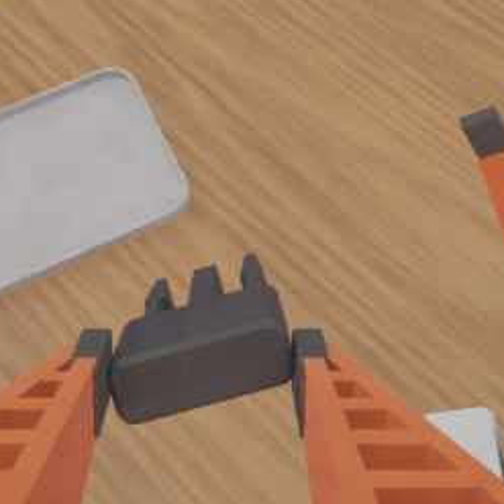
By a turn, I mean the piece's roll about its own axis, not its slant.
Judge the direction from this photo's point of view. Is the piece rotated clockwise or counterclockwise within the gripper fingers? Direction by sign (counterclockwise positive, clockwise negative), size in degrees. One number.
16
